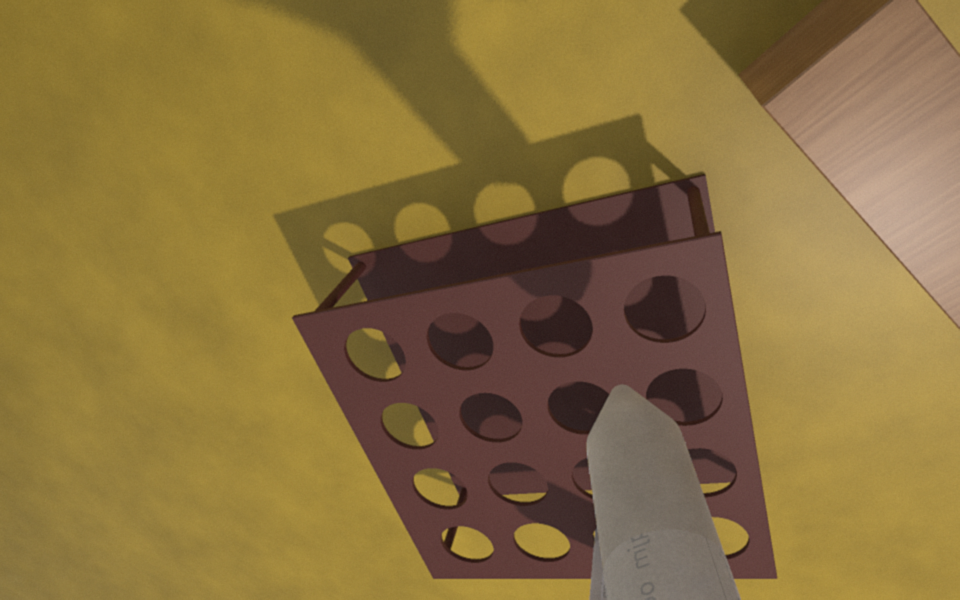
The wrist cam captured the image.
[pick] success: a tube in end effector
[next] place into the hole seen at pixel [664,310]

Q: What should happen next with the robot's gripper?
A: Tilt the tube's back end 10° left, pivoting on its tip. Shift the tube 13.2 mm right and 7.9 mm to the near side. Then slide it straight in.
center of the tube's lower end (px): [621, 393]
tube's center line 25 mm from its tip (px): [635, 450]
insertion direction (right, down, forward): [0.23, -0.50, 0.83]
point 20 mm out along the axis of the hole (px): [666, 343]
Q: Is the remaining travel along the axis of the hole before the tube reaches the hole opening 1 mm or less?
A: no
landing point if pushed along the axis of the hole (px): [624, 329]
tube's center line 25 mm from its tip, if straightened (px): [618, 452]
